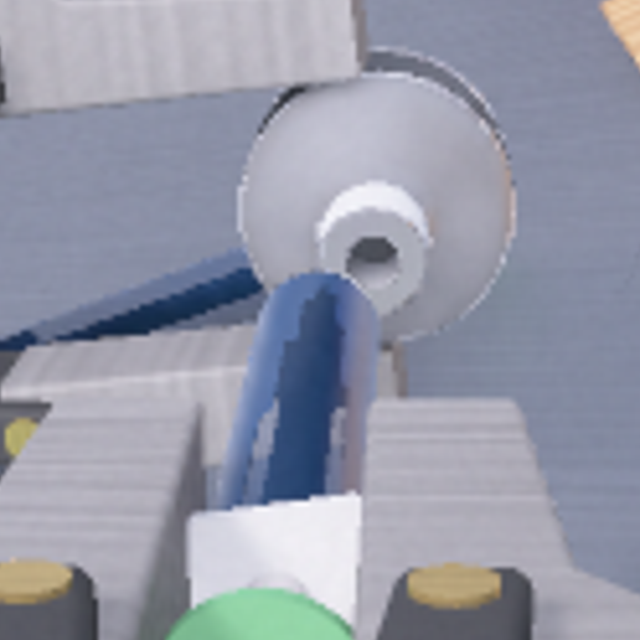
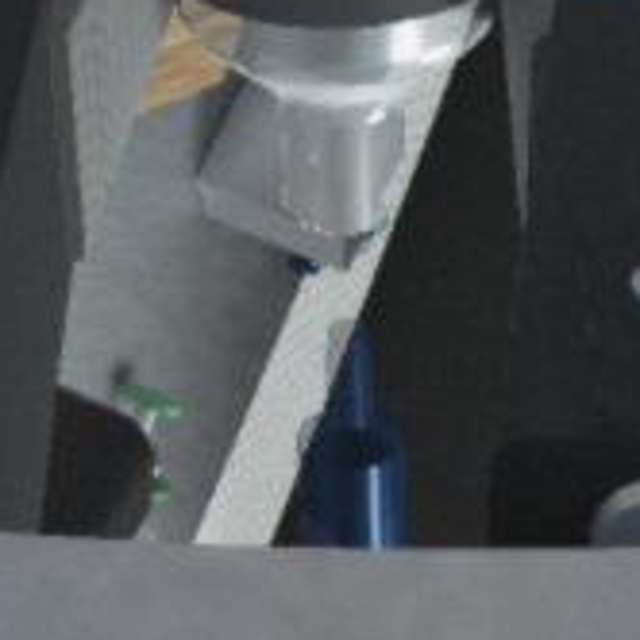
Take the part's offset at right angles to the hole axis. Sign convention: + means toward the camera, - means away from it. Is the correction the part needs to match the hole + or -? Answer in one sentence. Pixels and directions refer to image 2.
The correction is -.
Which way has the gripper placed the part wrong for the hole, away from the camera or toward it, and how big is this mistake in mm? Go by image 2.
Toward the camera, 4.3 mm.
